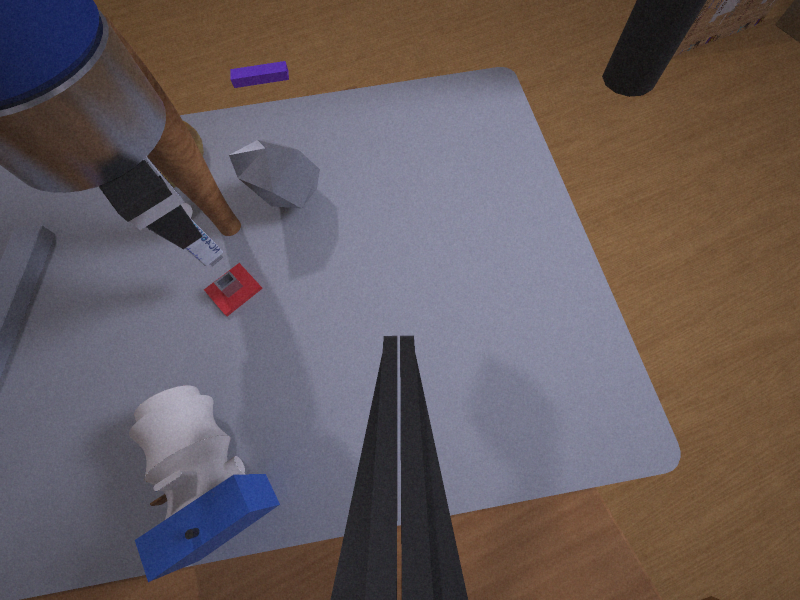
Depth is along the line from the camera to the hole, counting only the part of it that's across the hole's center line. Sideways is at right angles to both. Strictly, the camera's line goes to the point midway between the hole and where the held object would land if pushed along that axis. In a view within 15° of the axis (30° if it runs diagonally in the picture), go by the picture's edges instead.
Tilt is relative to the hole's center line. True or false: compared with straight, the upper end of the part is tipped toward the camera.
False
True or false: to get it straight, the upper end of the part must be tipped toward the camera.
True
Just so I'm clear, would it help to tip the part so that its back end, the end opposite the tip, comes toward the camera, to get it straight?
Yes
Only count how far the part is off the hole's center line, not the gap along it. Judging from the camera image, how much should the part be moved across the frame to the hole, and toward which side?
5 mm toward the left
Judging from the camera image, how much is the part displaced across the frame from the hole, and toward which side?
5 mm toward the right
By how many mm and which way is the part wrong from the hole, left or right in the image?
5 mm right
